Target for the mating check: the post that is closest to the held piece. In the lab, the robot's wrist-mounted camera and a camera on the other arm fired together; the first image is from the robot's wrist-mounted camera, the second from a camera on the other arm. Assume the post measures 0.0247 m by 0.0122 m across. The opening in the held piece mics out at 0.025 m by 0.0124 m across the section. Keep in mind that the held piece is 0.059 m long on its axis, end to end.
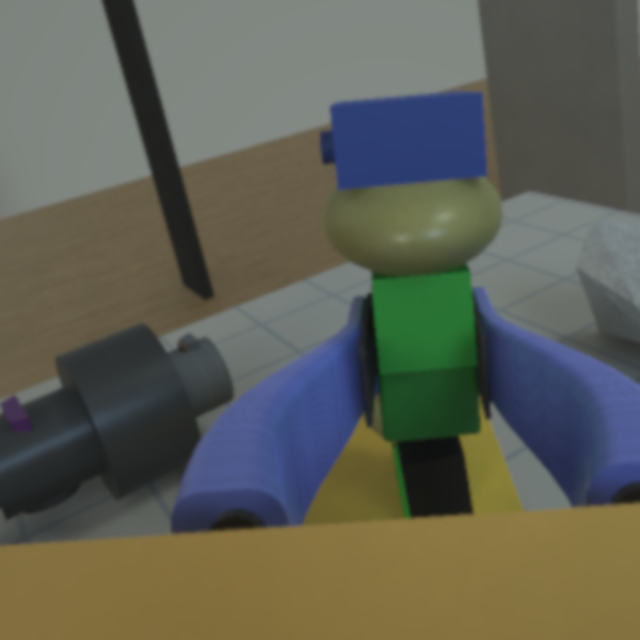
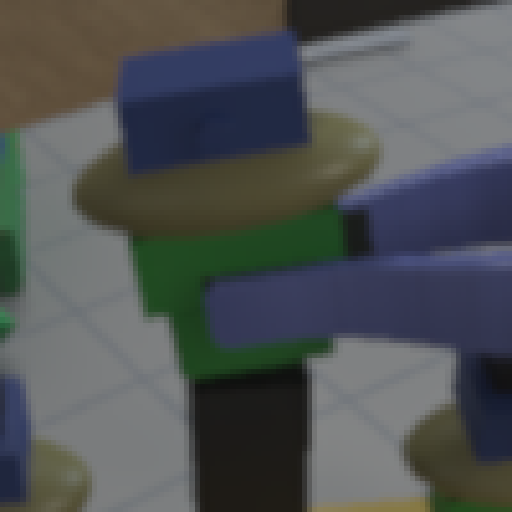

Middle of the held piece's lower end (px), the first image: (426, 404)
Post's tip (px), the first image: (423, 423)
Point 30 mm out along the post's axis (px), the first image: (400, 288)
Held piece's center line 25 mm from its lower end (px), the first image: (416, 281)
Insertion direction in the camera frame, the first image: [0.17, 0.92, 0.36]
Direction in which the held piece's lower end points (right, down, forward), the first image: [0.09, 0.97, 0.22]
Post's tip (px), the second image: (247, 370)
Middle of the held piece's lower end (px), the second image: (256, 344)
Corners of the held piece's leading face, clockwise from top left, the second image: (180, 333), (327, 309), (336, 355), (181, 381)
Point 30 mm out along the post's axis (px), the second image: (247, 243)
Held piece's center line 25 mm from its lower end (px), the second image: (236, 233)
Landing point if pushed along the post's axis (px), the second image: (256, 366)
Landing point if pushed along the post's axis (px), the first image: (430, 427)
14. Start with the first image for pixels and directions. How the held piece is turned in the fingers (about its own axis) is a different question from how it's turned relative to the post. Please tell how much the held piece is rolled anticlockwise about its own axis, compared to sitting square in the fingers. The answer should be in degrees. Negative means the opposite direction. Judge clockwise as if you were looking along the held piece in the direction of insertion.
2
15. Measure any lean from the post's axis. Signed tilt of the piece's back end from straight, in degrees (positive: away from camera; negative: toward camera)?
+8°
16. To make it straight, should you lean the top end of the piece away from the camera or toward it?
toward
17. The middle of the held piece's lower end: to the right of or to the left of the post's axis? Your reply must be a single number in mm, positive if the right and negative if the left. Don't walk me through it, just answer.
1.2
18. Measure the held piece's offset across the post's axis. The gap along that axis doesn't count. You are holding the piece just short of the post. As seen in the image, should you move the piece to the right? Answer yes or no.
No
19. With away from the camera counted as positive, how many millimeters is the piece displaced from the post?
-1.7 mm
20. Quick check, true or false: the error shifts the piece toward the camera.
True
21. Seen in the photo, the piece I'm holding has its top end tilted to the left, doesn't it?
No
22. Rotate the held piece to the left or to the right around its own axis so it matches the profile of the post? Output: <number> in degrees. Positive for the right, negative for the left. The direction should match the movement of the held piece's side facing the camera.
2
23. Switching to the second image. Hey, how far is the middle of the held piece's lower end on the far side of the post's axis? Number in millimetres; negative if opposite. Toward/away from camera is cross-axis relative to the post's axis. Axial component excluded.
1.3
